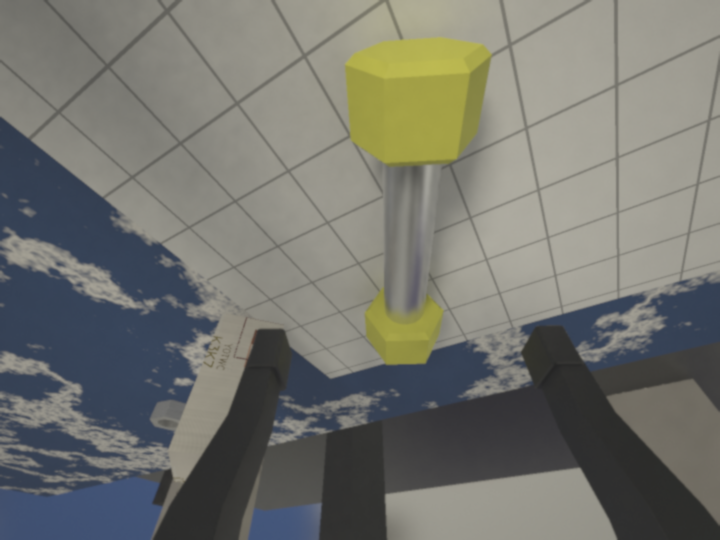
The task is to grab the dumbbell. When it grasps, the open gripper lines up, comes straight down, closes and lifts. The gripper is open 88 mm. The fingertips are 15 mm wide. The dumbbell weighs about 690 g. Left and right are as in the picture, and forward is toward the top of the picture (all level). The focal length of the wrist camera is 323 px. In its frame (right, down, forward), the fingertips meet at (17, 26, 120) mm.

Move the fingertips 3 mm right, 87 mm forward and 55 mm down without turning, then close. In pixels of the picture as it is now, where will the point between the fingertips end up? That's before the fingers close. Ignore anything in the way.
(426, 26)

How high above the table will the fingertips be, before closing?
22 mm

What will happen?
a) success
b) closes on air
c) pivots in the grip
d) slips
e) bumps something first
d
